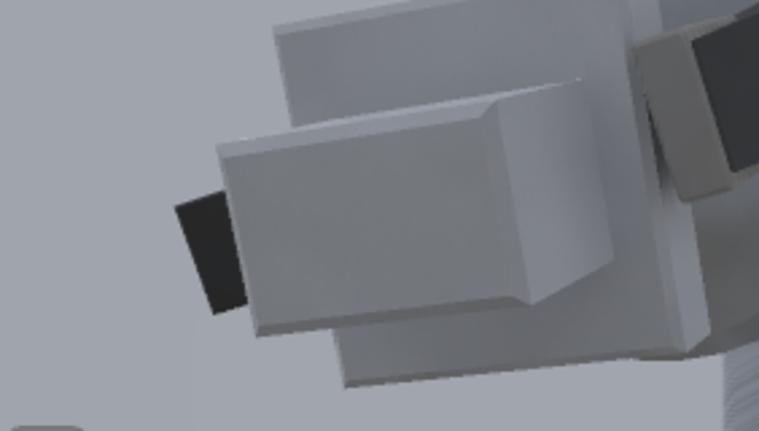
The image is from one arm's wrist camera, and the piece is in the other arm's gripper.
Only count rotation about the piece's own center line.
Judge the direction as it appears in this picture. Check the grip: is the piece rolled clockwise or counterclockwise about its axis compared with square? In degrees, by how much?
clockwise, 9 degrees
